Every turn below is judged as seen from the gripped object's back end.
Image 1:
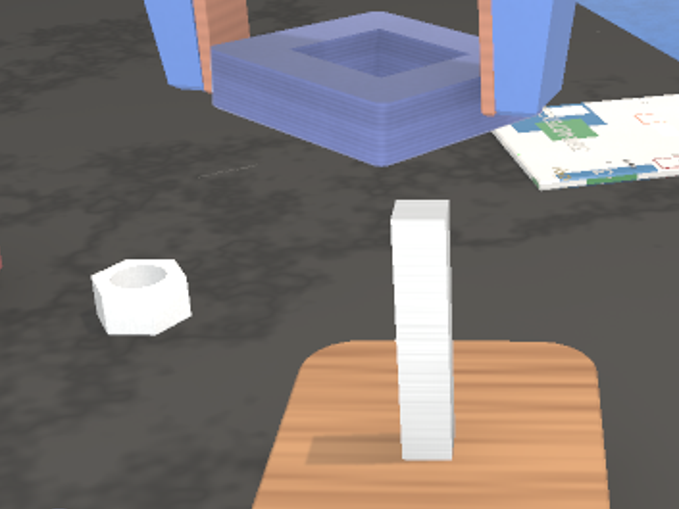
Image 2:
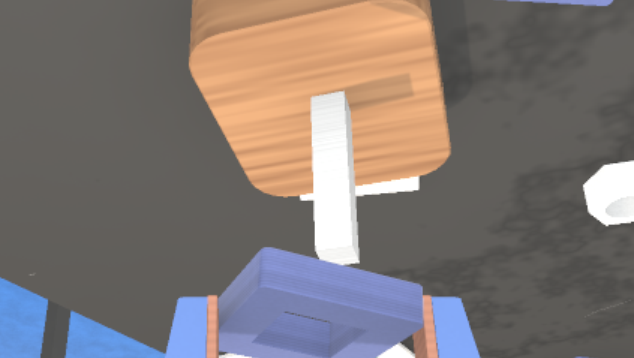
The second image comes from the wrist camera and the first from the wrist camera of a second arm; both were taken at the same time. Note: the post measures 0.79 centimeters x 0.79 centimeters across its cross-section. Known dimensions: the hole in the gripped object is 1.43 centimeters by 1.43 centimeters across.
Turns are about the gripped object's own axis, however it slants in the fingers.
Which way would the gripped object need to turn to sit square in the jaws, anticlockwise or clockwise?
Anticlockwise
